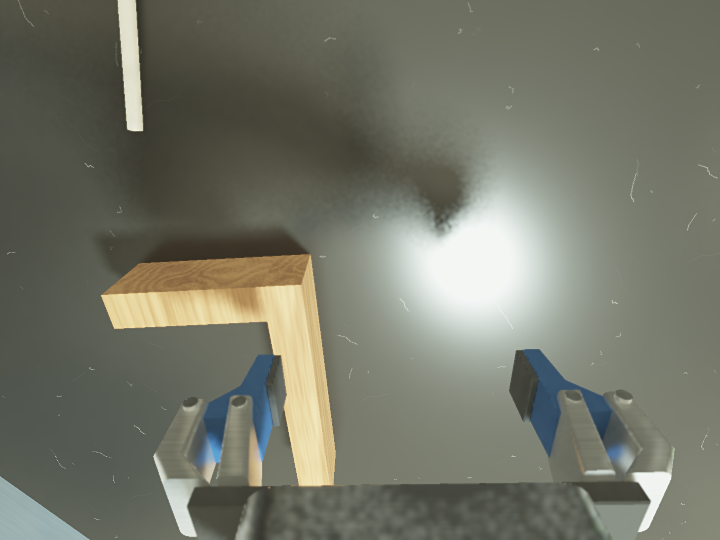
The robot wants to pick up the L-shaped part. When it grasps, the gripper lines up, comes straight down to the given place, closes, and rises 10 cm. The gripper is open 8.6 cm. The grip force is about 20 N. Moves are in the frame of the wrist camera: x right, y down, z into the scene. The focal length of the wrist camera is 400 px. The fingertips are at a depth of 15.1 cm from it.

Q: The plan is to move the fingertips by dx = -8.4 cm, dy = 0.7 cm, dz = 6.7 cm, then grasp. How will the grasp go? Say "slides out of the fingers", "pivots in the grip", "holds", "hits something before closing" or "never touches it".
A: hits something before closing
